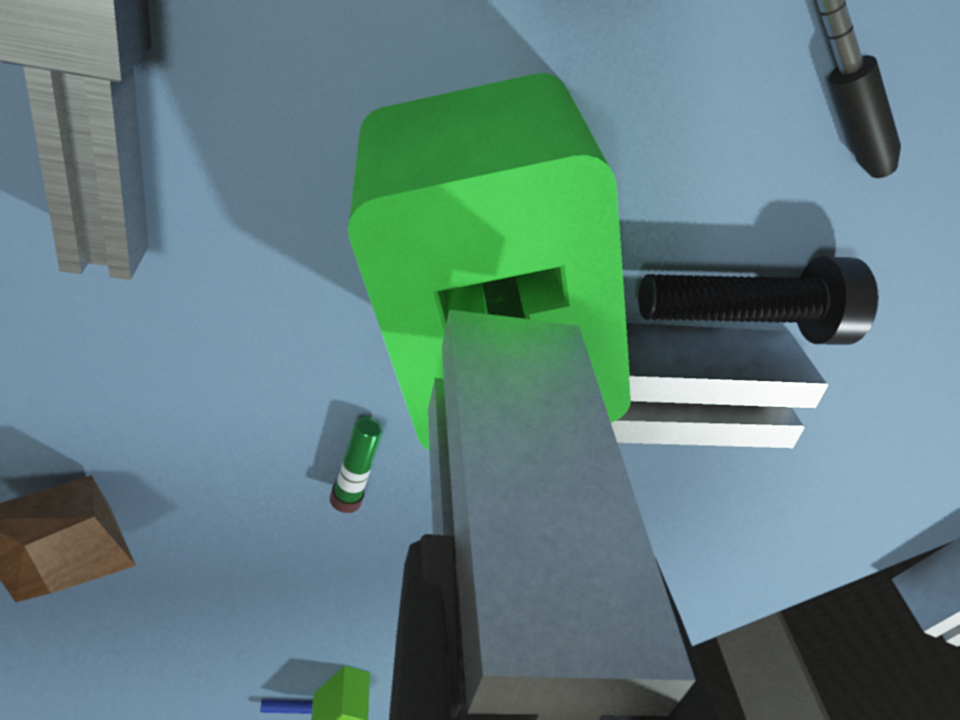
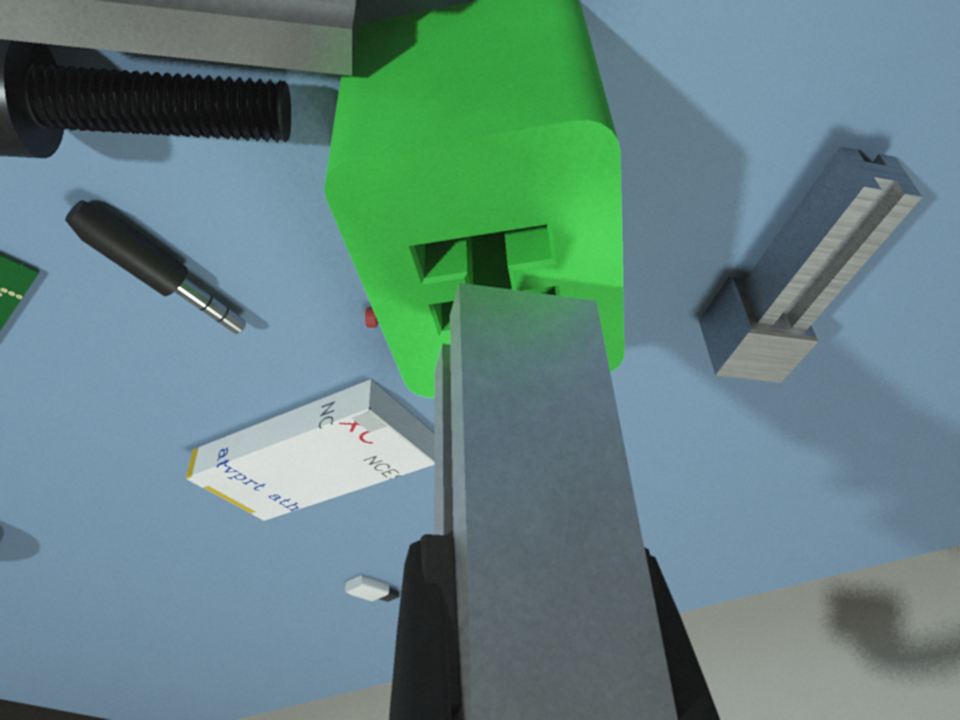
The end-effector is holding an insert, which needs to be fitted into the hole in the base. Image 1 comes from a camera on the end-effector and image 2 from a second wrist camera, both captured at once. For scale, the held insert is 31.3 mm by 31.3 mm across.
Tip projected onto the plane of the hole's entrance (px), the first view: (493, 328)
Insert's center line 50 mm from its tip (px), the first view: (528, 535)
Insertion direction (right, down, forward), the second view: [-0.04, -0.78, 0.63]
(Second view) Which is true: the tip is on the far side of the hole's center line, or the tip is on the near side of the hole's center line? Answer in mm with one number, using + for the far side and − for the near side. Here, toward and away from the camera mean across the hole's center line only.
1.1
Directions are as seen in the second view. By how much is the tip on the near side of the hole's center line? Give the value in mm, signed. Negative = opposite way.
-1.1
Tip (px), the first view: (500, 369)
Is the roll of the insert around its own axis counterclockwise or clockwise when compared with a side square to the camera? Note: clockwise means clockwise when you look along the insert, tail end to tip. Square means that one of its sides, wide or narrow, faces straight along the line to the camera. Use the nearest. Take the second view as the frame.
Clockwise
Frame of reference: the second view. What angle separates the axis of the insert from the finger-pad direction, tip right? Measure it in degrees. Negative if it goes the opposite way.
0.0
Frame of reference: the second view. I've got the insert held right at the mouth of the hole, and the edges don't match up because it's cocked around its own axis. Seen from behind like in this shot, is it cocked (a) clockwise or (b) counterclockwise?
a
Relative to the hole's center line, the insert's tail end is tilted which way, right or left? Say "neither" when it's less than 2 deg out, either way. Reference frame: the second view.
neither
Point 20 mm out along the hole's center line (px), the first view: (518, 379)
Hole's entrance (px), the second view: (490, 284)
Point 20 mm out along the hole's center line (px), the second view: (494, 346)
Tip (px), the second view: (511, 337)
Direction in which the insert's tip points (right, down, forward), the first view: [-0.08, -0.63, 0.78]
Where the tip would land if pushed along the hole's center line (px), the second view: (506, 286)
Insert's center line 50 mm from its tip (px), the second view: (528, 535)
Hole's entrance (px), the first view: (508, 330)
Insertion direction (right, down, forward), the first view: [-0.08, -0.63, 0.78]
